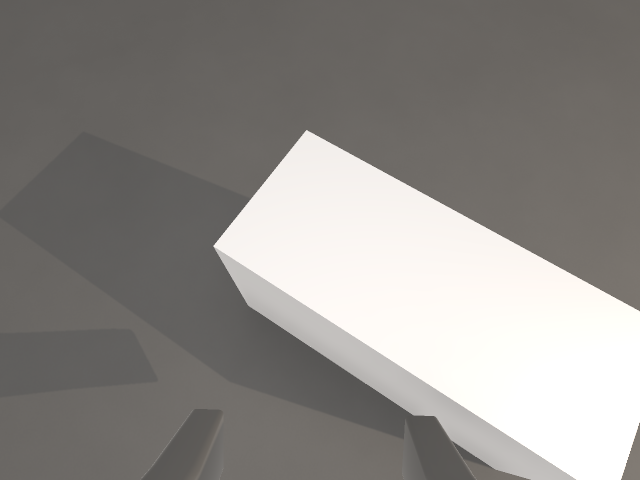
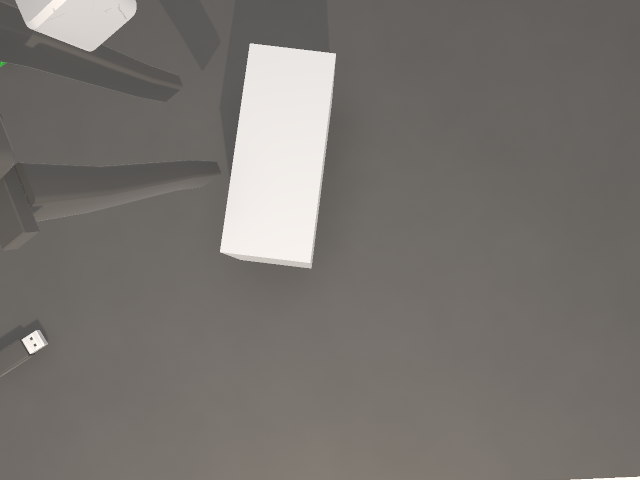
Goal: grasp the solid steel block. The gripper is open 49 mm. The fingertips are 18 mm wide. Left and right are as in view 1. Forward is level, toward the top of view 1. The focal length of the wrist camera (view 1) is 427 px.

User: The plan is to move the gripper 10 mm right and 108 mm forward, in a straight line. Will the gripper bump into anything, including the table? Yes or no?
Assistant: Yes
